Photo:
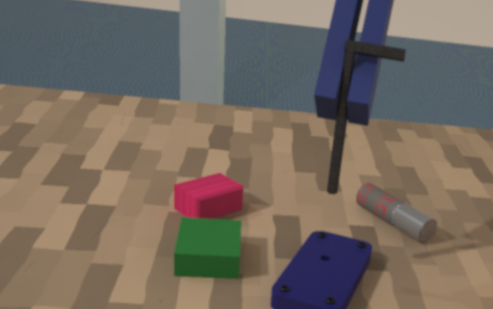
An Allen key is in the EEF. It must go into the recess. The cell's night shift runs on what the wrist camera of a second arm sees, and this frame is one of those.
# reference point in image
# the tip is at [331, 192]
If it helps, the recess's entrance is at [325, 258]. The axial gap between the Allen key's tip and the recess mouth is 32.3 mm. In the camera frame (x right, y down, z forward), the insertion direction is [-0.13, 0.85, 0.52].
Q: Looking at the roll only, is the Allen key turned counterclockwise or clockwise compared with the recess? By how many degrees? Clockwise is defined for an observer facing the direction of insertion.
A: Hard to tell from this view: somewhere between 29° clockwise and 14° counterclockwise. I'd look again from closer, or from another side.
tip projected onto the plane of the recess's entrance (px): [324, 255]
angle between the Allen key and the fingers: 40°

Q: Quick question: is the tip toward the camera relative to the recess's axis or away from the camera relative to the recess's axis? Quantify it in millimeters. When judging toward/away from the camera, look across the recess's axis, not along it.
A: away, 2 mm

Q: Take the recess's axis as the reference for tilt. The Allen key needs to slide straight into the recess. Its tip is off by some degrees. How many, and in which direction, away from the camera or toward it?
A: 4 degrees, toward the camera.

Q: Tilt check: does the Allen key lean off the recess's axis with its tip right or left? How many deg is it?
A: 0°

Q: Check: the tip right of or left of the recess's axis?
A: left
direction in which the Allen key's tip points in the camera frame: [-0.14, 0.88, 0.45]
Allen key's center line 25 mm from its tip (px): [339, 137]
